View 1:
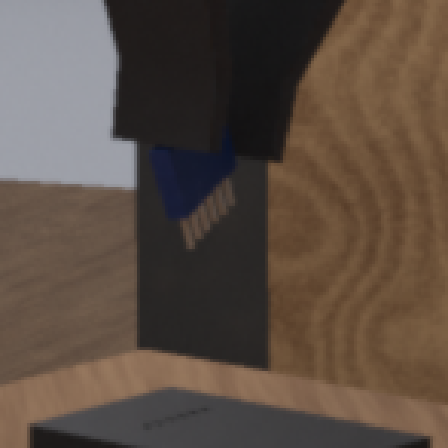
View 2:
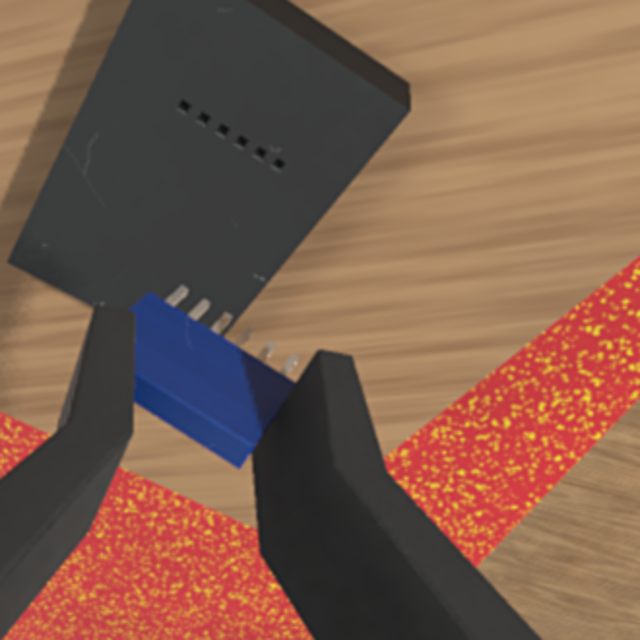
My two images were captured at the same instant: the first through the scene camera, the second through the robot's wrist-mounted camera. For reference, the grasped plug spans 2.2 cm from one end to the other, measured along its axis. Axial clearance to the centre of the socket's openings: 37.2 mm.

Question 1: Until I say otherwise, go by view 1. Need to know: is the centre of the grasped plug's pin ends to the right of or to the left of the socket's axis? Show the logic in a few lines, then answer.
Leading end at (211, 225), socket at (177, 418)
Gap along the axis ≈ 37.2 mm
Pushed straight in, it lands at (212, 412)
Its miss has a component of 35.7 px to the right
Scale that way ≈ 5.11 px/mm
Offset = 35.7 / 5.11 = 7.0 mm
Answer: Right

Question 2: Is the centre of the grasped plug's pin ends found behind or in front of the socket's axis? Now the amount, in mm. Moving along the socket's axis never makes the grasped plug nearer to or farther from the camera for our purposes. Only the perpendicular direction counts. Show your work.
View 1: leading end at (211, 225), socket at (177, 418)
View 2: leading end at (238, 323), socket at (232, 136)
Let g be the gap along the axis, d the offset away from view 1's camera, and s the offset to the right in view 1
s ≈ 7.0 mm
In view 1 it looks 37.2 mm out along the axis: 0.97 g + 0.24 d = 37.2
In view 2 it looks 6.7 mm across the axis (right is positive): 0.93 d + 0.37 s = 6.7
Solving: g = 37.3 mm, d = 4.4 mm
Answer: Behind, 4.4 mm

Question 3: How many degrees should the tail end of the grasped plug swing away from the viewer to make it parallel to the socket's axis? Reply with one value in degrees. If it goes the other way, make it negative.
15

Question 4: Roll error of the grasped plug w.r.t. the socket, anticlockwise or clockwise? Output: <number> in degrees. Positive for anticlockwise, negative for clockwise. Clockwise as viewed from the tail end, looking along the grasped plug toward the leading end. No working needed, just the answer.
11

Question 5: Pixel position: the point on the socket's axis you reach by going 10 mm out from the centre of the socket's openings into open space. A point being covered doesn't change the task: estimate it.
(176, 367)

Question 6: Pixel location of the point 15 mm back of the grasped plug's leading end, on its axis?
(193, 157)

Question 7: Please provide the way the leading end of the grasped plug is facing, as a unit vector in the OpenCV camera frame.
[0.28, 0.89, 0.35]

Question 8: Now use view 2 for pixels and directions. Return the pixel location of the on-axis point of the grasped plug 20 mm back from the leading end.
(172, 400)

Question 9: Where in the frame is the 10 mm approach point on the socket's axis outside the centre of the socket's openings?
(224, 170)

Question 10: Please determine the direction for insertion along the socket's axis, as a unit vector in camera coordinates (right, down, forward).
[0.15, -0.75, 0.64]

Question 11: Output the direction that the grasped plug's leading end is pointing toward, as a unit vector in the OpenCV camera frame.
[0.42, -0.55, 0.72]

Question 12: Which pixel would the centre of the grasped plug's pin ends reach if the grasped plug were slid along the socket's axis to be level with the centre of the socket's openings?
(266, 173)

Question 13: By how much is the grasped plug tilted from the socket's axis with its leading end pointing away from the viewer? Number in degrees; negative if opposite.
9
